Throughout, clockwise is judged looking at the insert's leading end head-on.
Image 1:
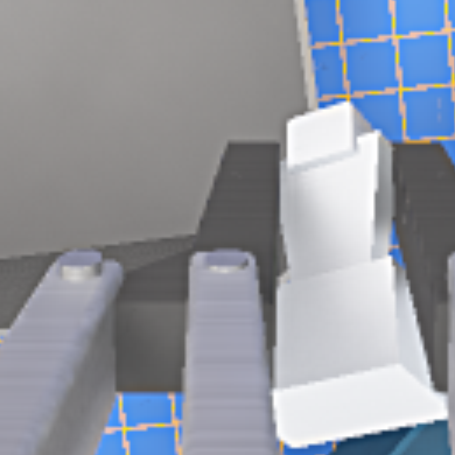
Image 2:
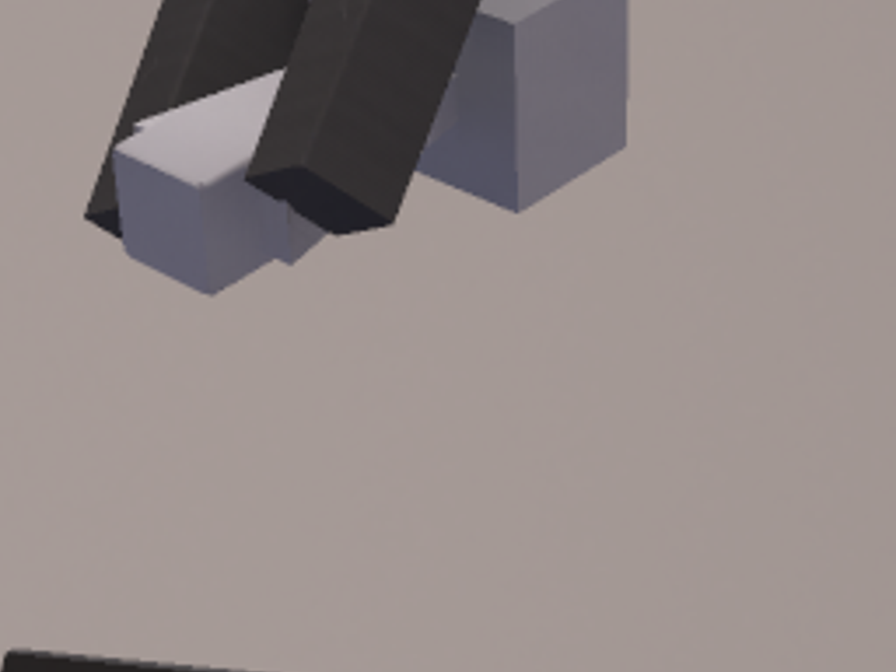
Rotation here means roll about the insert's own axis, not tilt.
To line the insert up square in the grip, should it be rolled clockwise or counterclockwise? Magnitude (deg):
Counterclockwise, 29°
